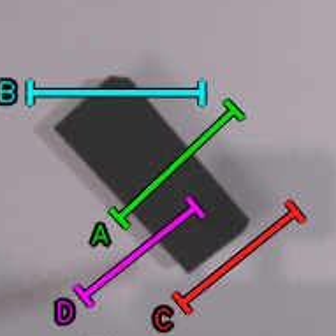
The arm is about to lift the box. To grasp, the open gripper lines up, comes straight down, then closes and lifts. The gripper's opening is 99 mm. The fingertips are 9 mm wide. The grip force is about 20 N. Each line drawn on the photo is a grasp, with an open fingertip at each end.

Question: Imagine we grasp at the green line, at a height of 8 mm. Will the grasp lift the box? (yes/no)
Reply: yes
